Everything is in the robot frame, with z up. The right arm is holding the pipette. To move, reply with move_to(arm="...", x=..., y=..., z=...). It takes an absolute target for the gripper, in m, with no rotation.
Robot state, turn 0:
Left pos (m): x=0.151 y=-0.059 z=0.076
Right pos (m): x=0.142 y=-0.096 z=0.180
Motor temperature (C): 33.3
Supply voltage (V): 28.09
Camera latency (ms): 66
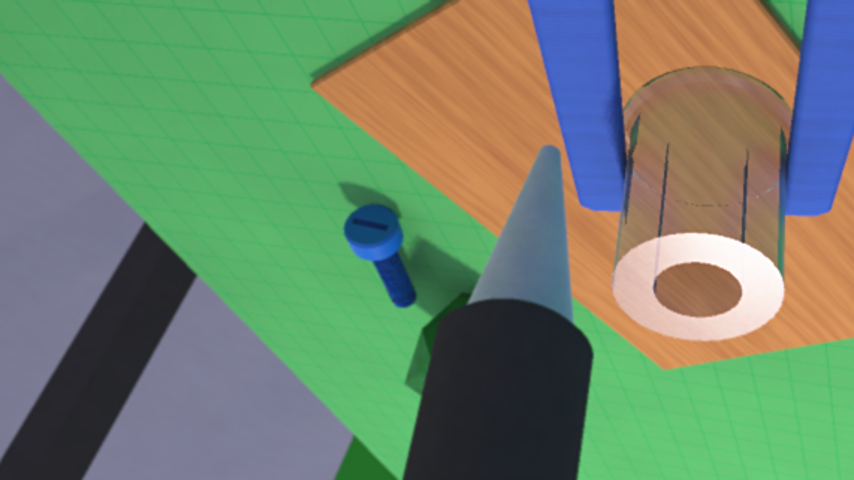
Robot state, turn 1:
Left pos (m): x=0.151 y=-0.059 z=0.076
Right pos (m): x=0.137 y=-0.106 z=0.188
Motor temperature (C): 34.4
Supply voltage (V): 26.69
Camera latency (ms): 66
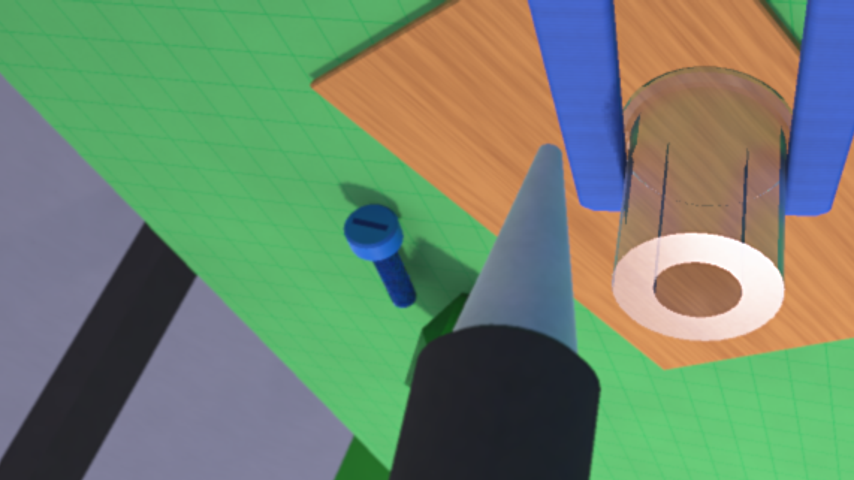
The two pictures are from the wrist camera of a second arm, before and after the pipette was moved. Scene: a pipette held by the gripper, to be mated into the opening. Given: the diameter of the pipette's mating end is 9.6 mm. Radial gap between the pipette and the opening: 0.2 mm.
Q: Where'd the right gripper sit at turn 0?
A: x=0.142 y=-0.096 z=0.180

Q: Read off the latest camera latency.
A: 66 ms
